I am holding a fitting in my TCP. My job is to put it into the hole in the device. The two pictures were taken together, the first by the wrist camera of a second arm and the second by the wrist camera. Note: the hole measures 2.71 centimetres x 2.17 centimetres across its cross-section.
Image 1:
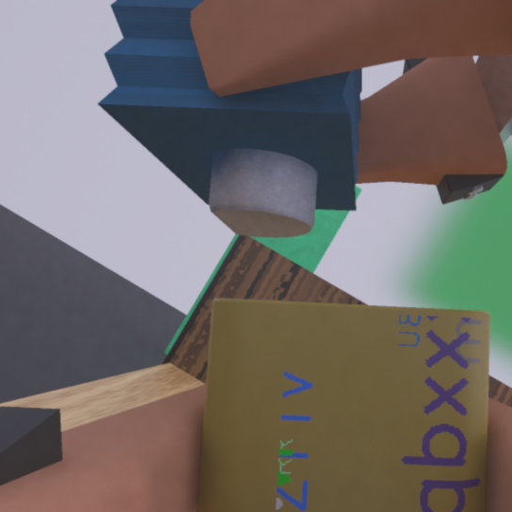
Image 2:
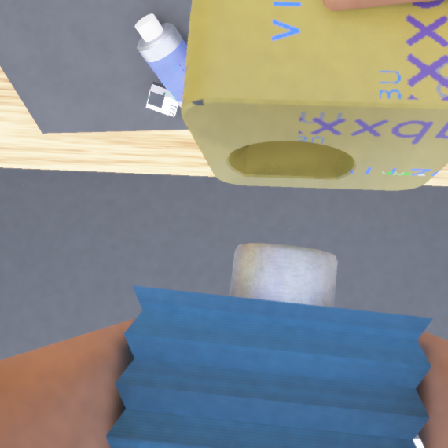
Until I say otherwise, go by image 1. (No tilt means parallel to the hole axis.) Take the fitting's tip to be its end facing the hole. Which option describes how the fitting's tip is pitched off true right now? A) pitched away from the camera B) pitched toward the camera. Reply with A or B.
B
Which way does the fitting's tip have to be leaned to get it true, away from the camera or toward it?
Away
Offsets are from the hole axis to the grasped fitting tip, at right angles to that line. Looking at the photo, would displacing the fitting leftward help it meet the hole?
No
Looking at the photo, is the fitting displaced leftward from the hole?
Yes
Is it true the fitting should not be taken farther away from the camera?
Yes
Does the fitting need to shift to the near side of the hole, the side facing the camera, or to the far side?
near
